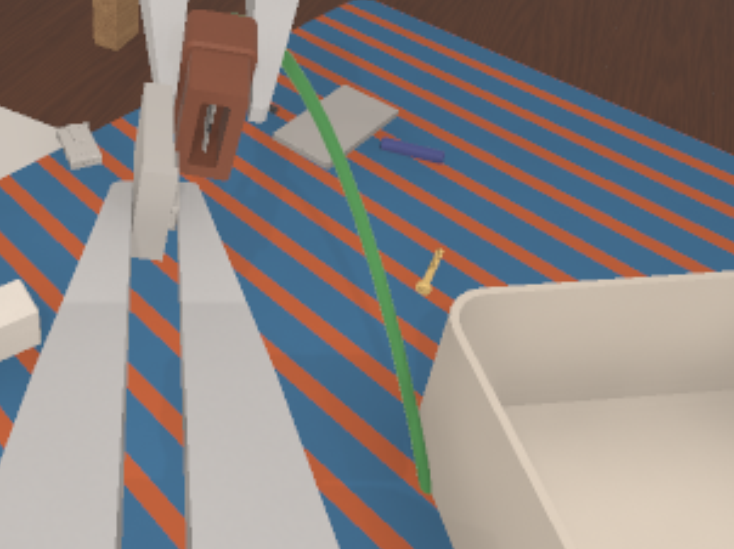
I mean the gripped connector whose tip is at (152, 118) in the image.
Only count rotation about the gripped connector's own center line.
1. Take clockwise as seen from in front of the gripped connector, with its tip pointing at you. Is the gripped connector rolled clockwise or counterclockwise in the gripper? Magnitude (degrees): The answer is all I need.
counterclockwise, 8 degrees
